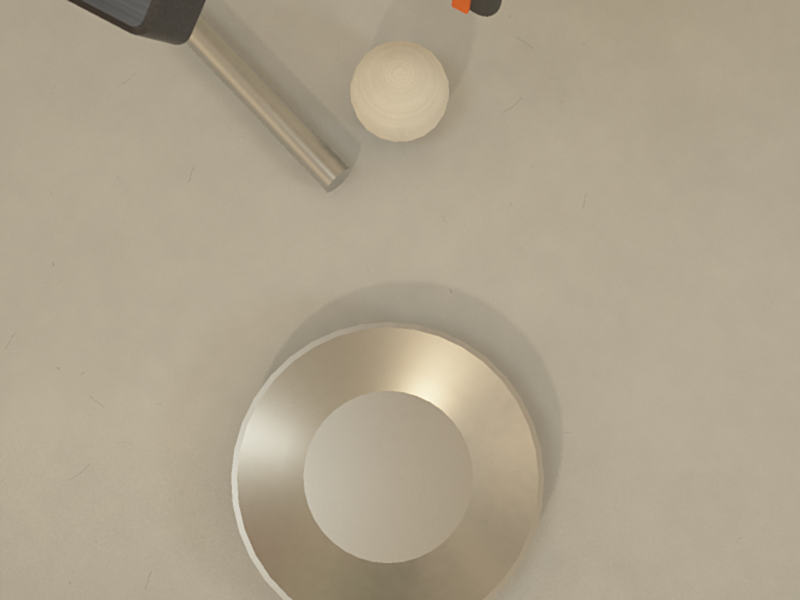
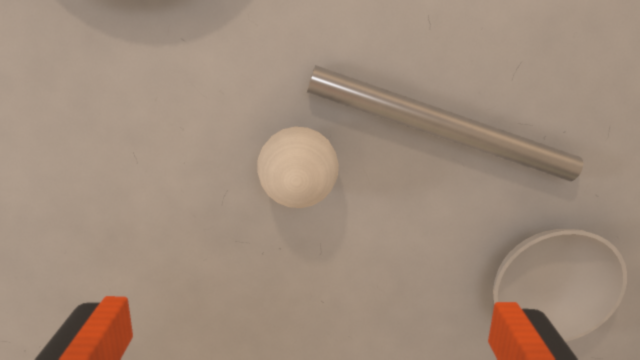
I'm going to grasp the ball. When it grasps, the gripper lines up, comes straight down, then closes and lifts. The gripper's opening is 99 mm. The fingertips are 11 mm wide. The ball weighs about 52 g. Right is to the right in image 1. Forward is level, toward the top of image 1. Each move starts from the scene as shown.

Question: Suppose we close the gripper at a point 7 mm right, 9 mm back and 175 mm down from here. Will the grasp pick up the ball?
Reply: No.

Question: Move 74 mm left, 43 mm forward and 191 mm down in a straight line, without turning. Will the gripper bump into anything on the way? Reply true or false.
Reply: false

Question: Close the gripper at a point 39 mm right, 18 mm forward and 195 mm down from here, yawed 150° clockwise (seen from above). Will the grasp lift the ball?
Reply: Yes.

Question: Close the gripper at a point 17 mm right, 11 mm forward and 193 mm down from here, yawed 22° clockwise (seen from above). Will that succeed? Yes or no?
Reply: Yes
